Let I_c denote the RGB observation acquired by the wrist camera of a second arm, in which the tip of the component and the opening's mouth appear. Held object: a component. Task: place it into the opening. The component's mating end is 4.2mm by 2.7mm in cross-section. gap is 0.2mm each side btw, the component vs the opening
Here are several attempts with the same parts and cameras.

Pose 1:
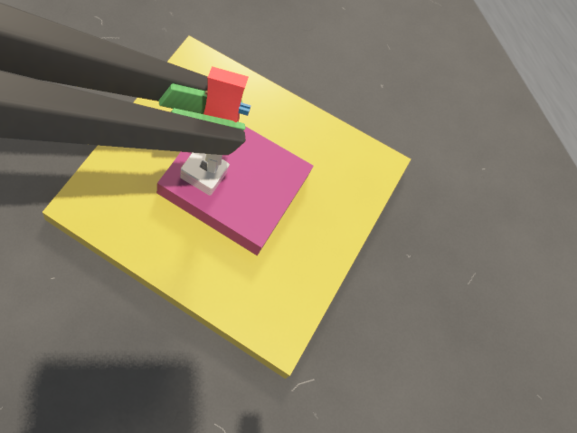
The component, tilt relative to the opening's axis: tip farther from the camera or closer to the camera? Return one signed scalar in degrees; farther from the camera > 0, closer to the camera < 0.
-2

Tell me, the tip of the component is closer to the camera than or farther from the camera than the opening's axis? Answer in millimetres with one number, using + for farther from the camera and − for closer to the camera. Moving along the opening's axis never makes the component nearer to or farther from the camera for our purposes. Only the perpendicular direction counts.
-1.3

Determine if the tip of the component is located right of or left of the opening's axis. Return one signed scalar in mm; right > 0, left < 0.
2.8

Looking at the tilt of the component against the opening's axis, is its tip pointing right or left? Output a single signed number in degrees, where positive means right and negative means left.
1

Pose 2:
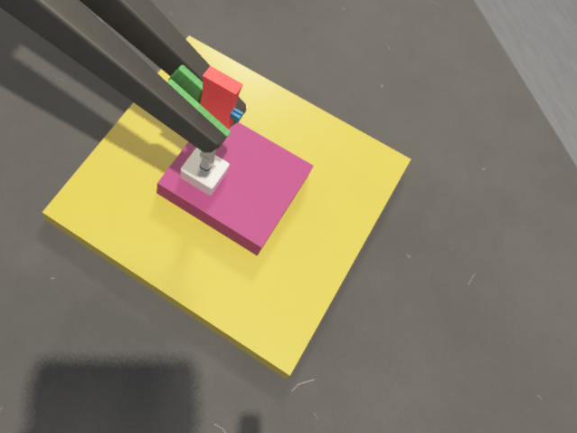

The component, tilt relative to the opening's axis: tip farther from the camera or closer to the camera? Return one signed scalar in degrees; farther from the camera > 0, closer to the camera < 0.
0

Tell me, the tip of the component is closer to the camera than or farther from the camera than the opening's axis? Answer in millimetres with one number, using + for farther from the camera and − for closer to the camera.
0.0

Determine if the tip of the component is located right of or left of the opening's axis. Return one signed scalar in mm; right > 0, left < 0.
0.0

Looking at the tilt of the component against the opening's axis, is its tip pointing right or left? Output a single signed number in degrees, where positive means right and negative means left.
0

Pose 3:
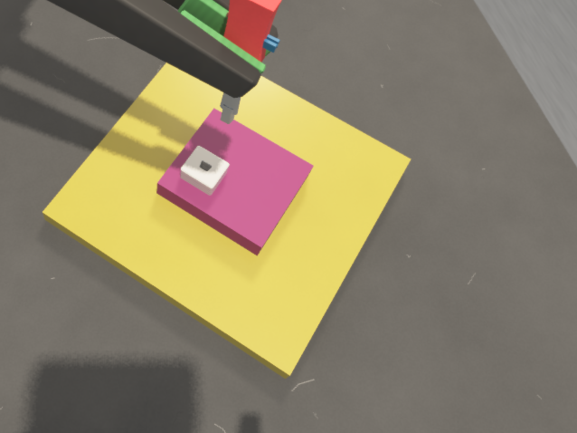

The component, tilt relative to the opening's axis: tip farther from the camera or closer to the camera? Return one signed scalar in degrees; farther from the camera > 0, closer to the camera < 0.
0

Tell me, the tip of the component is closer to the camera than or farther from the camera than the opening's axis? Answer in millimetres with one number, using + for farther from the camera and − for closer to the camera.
-4.0

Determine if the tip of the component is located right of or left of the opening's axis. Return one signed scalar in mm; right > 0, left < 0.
3.7

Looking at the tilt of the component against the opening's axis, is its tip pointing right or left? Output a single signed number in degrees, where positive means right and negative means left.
0
